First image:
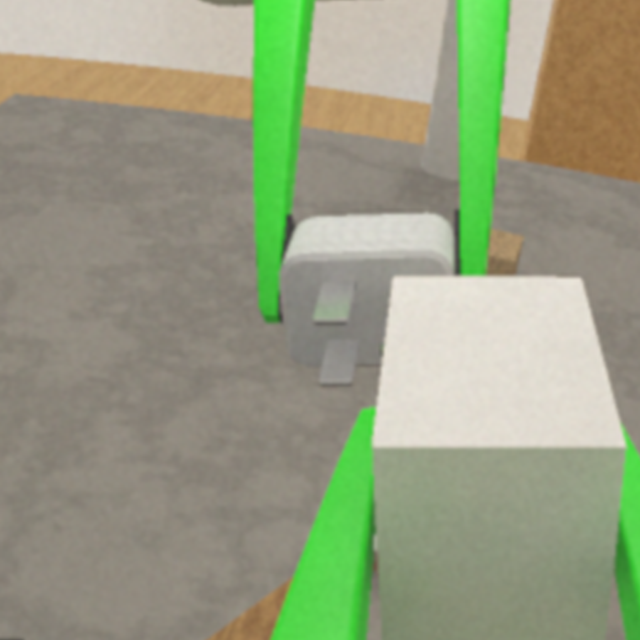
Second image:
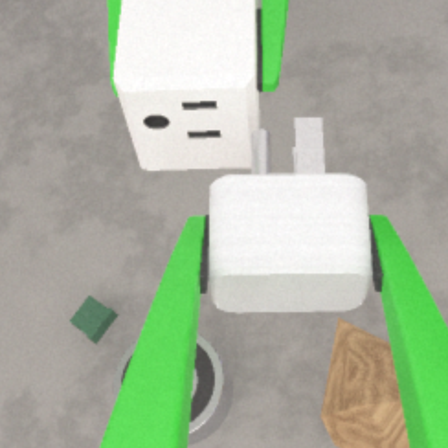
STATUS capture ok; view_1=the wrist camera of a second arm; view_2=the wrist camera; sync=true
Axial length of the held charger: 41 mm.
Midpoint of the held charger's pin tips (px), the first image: (360, 353)
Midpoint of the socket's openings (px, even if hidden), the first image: (498, 351)
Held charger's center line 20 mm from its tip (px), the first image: (368, 308)
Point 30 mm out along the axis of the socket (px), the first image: (492, 285)
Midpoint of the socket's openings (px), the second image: (180, 121)
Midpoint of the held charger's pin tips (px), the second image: (285, 132)
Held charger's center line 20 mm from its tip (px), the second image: (287, 206)
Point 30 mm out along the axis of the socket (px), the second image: (175, 233)
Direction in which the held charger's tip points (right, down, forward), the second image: [-0.02, -0.92, 0.39]
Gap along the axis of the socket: 3.0 mm
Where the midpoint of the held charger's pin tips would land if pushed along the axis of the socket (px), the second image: (285, 122)
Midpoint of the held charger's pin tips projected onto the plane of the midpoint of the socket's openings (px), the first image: (359, 360)
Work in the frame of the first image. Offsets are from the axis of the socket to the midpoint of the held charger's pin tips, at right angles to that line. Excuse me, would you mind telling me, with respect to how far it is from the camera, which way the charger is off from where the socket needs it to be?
Too far from the camera
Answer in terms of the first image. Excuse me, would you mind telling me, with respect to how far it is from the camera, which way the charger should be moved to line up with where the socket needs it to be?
Nearer the camera
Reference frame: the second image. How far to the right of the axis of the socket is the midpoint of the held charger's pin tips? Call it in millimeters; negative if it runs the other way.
25.2
